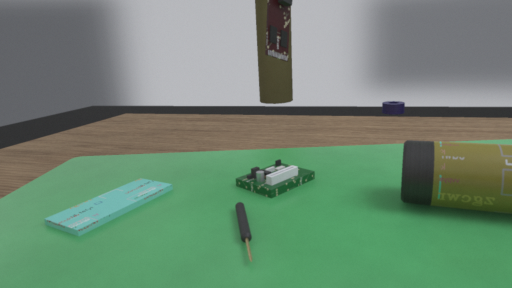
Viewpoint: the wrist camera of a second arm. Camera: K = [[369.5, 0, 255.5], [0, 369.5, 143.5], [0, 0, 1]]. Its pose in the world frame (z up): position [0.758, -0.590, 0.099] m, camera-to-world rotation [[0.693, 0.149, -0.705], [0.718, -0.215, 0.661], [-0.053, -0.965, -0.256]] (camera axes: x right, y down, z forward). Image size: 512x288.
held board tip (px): (277, 58)
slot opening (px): (282, 171)
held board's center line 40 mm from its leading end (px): (279, 6)
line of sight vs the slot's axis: 71°
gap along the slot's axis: 91.6 mm
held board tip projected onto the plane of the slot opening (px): (281, 171)

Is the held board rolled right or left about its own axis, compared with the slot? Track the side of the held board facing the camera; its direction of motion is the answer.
right

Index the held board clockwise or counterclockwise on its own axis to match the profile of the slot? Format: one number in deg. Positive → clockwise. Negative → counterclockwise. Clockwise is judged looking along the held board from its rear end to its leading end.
8

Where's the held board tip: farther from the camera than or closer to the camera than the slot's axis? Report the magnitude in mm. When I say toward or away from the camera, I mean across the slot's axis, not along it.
Unclear from this view: somewhere between 2.0 mm closer and 9.0 mm farther. A closer look or another angle would help.

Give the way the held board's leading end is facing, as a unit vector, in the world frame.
[0.10, -0.23, -0.97]

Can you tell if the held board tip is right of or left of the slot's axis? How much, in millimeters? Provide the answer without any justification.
left, 0.9 mm

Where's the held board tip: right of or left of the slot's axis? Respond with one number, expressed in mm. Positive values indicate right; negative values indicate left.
-0.9

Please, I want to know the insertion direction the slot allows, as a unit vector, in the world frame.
[0.00, 0.00, -1.00]

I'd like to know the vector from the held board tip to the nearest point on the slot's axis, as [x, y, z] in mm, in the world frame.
[0.5, 0.8, 0.0]

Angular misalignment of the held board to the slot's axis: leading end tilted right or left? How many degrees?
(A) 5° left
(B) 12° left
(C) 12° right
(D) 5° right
A

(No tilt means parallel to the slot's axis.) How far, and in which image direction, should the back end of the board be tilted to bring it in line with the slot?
5° to the left

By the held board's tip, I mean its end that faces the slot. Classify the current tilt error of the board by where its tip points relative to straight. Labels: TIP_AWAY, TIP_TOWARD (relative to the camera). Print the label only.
TIP_TOWARD
